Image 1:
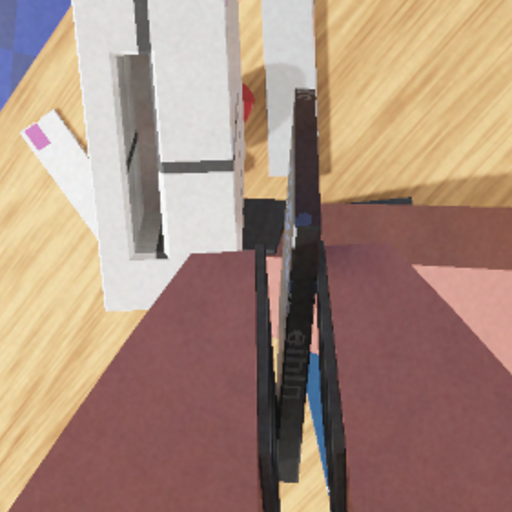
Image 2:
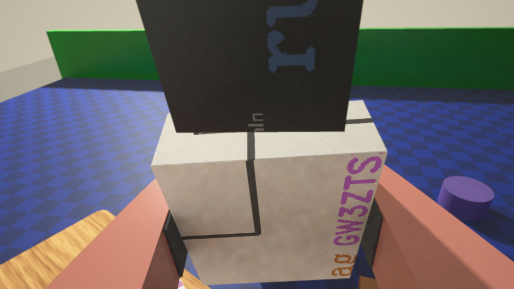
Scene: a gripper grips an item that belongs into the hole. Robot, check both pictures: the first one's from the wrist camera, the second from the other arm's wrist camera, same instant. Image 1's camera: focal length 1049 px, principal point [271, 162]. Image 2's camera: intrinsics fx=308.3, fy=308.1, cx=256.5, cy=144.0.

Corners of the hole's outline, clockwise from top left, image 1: [115, 57], [148, 55], [164, 254], [133, 255]
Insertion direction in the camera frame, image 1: [-0.01, -0.39, 0.92]
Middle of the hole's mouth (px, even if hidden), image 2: [256, 123]
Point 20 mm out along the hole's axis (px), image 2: [248, 33]
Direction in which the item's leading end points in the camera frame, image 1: [0.02, -0.39, 0.92]
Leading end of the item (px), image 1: [296, 193]
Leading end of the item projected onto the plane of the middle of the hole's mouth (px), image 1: [292, 147]
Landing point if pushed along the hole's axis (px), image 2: [263, 188]
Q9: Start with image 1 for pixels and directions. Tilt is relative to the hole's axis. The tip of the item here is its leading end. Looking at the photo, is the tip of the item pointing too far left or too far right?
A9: It's pointing too far right.
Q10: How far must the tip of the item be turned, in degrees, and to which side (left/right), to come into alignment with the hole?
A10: 2 degrees, left
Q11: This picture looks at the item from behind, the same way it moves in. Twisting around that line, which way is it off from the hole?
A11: Clockwise.
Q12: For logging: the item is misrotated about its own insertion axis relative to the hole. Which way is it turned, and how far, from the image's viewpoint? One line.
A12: clockwise 5 degrees
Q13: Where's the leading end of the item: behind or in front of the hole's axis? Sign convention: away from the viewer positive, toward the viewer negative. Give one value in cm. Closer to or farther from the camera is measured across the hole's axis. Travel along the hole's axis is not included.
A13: -0.34
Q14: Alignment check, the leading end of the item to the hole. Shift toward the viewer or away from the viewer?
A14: Away
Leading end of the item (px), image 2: [258, 128]
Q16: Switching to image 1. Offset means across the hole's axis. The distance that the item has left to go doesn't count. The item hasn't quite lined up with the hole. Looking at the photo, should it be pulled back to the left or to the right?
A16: It should be pulled back to the left.
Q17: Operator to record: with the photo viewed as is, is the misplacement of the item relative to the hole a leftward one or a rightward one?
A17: Rightward
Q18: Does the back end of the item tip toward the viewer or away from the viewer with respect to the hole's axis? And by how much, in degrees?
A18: 0 degrees
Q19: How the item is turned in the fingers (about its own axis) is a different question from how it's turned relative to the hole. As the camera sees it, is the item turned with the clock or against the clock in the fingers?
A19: with
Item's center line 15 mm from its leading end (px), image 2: [249, 23]
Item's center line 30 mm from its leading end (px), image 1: [296, 348]
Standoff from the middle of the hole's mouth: 1.34 cm
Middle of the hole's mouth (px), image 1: [140, 159]
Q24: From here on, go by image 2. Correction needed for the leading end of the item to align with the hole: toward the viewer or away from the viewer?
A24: Away
